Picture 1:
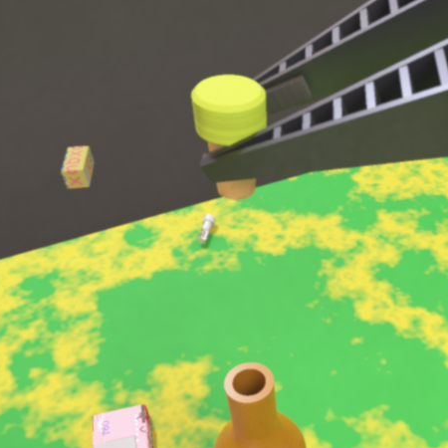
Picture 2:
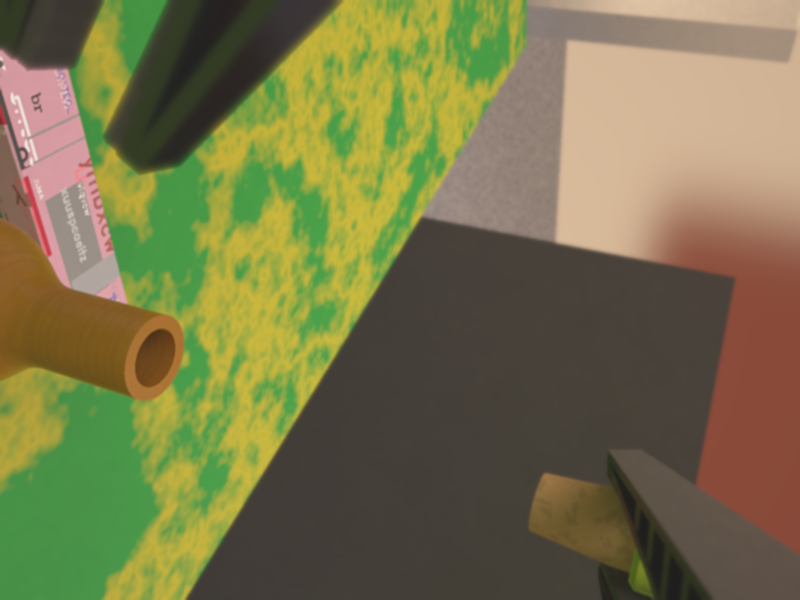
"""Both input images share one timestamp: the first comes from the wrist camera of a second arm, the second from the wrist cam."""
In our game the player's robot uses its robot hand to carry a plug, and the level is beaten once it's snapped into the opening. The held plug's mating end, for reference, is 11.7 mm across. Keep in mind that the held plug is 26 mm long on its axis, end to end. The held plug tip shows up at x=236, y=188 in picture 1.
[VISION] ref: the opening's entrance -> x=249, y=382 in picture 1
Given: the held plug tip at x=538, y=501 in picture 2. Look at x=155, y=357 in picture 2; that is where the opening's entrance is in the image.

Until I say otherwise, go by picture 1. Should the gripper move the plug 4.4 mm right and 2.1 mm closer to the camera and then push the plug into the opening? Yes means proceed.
No. That move goes the wrong way. Tilt the plug's rear end 2 degrees left, pivoting on its tip. Move the plug 4.4 mm left and 2.1 mm closer to the camera. Then guide it straight in.
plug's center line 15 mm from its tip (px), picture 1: x=232, y=135
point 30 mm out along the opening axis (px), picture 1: x=240, y=326
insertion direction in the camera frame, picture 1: [-0.01, 0.67, 0.74]
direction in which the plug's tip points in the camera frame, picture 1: [-0.05, 0.66, 0.75]
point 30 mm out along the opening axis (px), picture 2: x=285, y=396
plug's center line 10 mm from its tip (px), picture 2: x=599, y=521
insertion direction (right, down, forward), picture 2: [-0.91, -0.22, 0.34]
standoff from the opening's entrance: 79.9 mm
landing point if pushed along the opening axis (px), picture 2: x=142, y=378
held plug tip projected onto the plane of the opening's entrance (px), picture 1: x=260, y=375
